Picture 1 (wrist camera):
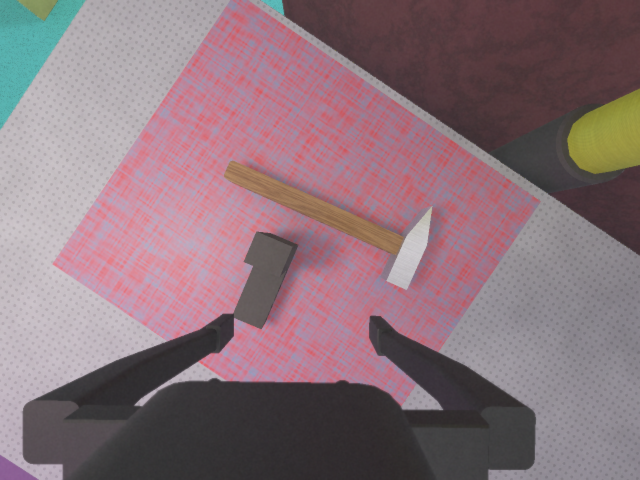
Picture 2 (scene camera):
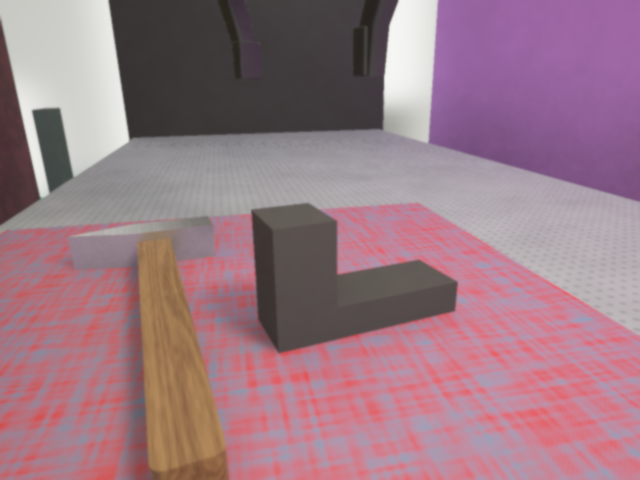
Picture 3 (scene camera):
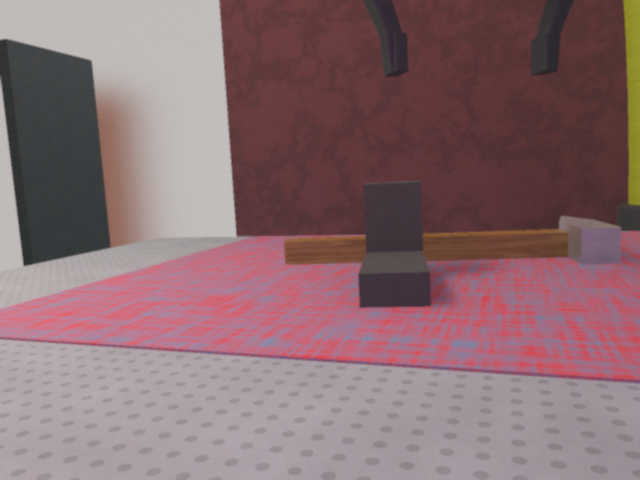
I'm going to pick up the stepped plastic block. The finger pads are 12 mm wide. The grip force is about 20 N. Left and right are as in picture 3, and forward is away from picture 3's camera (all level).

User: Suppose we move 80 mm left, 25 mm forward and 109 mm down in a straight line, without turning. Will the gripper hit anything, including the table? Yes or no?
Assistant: Yes
